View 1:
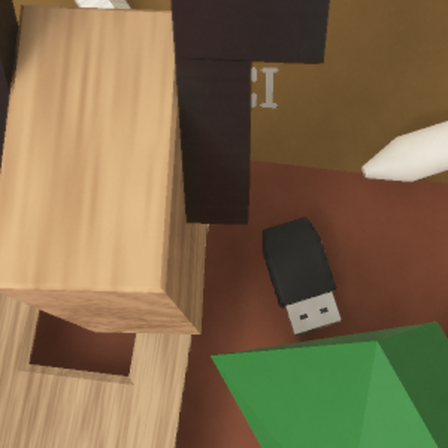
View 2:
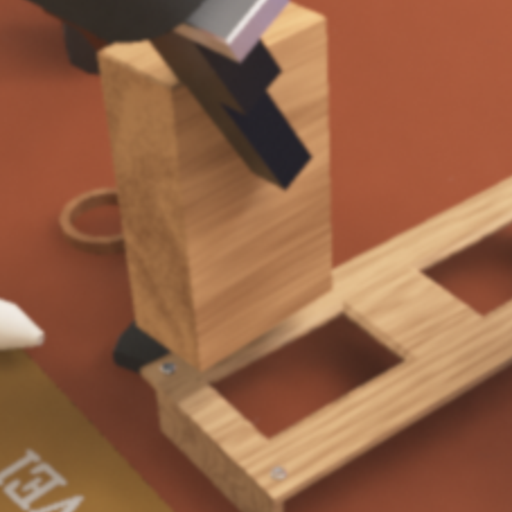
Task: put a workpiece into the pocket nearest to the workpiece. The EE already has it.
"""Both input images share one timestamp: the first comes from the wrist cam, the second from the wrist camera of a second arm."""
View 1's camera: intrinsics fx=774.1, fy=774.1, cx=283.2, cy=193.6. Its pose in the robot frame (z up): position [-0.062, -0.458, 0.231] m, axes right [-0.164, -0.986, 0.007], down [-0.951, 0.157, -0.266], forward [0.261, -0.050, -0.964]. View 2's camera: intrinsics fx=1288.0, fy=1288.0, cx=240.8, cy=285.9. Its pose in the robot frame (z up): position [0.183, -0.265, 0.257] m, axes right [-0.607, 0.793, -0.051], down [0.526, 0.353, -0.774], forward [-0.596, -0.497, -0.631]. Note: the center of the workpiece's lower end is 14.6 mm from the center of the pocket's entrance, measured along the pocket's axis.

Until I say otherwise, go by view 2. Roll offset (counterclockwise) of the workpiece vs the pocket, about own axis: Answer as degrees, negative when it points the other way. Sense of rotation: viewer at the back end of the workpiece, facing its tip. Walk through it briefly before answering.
Across its tip, its midline runs from (170, 349) to (296, 273)
Matched to the pocket, that would run from (165, 345) to (301, 276)
So it's rolled about 6° counterclockwise
Answer: 6
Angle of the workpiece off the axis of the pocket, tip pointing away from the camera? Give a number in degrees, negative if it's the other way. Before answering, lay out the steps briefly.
Tip at (235, 309)
50 mm back along its center line: (222, 148)
If it were straight, that would be at (224, 151)
The difference has a component of 3.4 px away from the camera
At about 2.28 px/mm, that's 3.4 / 2.28 = 1.5 mm
Its back end leans asin(1.5 / 50) = 2° that way, so its tip points towards the camera
Answer: -2
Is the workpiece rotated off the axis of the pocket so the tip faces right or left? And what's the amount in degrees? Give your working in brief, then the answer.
Tip at (235, 309)
50 mm back along its center line: (222, 148)
If it were straight, that would be at (224, 151)
The difference has a component of 2.2 px left
At about 4.14 px/mm, that's 2.2 / 4.14 = 0.5 mm
Its back end leans asin(0.5 / 50) = 1° that way, so its tip points right
Answer: right, 1 degree
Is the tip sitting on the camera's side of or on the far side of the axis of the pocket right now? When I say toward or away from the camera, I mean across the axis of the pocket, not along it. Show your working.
View 2: tip at (235, 309), pocket at (307, 368)
View 1: tip at (154, 242), pocket at (93, 282)
Let g be the gap along the axis, d the offset away from view 2's camera, and s the offset to the right in view 2
s ≈ -18.2 mm
In view 2 it looks 15.8 mm out along the axis: 0.73 g + 0.68 d + 0.02 s = 15.8
In view 1 it looks -6.5 mm out along the axis: 0.28 g - 0.95 d + 0.15 s = -6.5
Solving: g = 14.5 mm, d = 8.2 mm
Answer: far side
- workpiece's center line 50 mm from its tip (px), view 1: (121, 191)
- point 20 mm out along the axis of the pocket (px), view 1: (75, 269)
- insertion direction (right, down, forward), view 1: [-0.01, 0.27, 0.96]
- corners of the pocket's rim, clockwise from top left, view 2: (206, 379), (342, 306), (406, 356), (267, 436)
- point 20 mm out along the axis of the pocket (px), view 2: (305, 311)
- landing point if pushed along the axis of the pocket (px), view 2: (238, 350)
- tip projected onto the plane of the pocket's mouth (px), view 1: (162, 253)
